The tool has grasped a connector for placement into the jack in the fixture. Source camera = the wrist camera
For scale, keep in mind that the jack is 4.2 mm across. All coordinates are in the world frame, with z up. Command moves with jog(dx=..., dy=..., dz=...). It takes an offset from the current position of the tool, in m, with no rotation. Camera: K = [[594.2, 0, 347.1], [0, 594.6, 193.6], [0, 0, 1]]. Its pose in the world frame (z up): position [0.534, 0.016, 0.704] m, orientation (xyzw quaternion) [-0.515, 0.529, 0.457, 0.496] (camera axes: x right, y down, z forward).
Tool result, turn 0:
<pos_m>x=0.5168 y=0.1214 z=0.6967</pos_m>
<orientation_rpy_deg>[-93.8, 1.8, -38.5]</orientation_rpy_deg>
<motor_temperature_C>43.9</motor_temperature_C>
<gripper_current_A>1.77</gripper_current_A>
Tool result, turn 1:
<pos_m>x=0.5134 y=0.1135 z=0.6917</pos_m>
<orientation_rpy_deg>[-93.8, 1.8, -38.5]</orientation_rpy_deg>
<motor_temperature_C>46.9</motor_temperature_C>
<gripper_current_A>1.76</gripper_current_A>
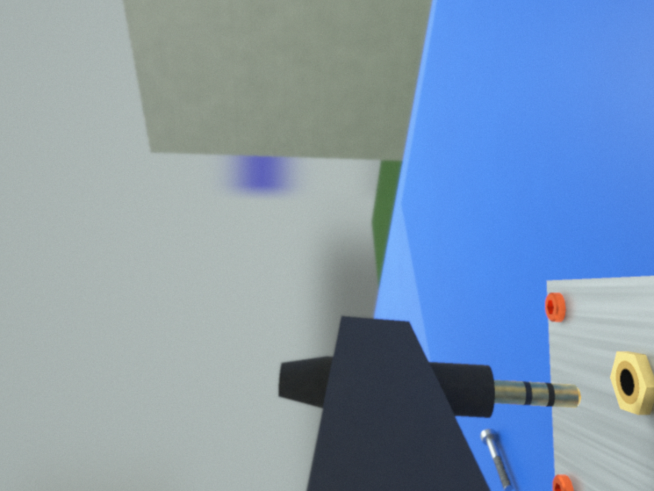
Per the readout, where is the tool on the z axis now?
0.6917 m
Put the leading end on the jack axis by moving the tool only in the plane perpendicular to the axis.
jog(dx=0.0020, dy=0.0003, dz=0.0000)
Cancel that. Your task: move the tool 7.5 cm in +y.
jog(dx=0.0000, dy=0.0750, dz=0.0000)
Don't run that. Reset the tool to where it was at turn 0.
jog(dx=0.0034, dy=0.0079, dz=0.0050)
